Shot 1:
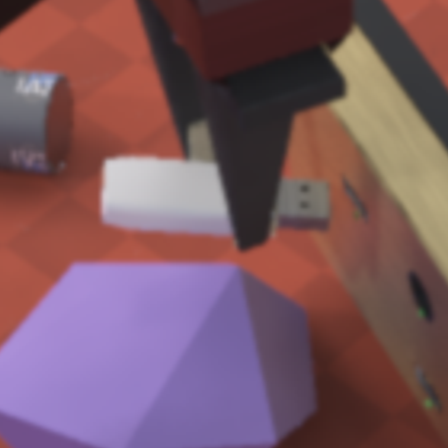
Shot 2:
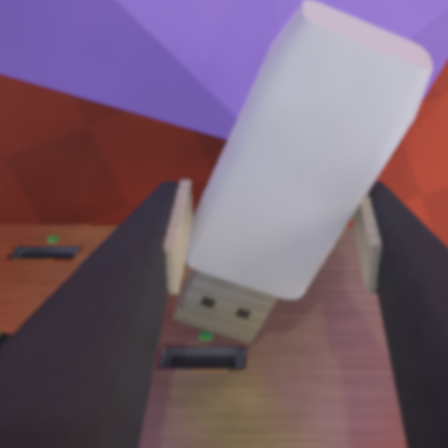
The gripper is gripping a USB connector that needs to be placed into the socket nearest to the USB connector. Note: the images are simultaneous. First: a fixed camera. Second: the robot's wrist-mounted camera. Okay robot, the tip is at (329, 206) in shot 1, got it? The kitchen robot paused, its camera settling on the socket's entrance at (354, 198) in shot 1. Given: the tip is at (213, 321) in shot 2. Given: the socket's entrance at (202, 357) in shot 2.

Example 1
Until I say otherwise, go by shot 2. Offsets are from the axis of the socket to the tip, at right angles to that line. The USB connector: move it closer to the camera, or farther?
Closer
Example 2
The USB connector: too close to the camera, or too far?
Too far
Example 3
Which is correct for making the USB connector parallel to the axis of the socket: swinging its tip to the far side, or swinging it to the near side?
Near side
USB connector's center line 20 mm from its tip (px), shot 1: (238, 200)
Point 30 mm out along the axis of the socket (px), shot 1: (230, 247)
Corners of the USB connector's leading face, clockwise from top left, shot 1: (329, 180), (331, 217), (328, 232), (326, 195)
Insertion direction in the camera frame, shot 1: [0.89, -0.36, 0.27]
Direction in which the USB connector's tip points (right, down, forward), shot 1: [0.99, 0.07, 0.16]
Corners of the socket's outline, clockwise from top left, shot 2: (163, 347), (244, 347), (243, 368), (158, 368)
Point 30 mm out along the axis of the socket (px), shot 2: (193, 172)
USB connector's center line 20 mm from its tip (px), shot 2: (264, 225)
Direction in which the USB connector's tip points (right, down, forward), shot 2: [-0.38, 0.74, 0.55]
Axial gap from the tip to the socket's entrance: 5.6 mm
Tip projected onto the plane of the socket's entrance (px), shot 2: (214, 352)
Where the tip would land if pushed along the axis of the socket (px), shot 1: (352, 197)
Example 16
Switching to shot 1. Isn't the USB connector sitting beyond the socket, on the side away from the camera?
Yes
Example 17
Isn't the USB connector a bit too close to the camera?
No
